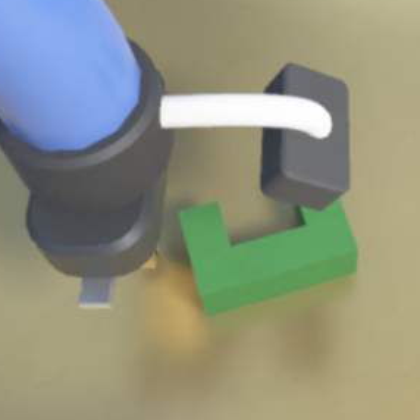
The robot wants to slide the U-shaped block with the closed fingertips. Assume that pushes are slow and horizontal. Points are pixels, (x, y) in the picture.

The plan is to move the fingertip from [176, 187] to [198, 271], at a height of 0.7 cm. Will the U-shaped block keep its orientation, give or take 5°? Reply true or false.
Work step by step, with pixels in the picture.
In the picture, it goes mostly down.
The center of mass is at [271, 249]. Projected to the push's height, it's at [272, 256].
The push's line passes left of the center of mass.
Pushing down, left of the center of mass, turns it counterclockwise.
Answer: false
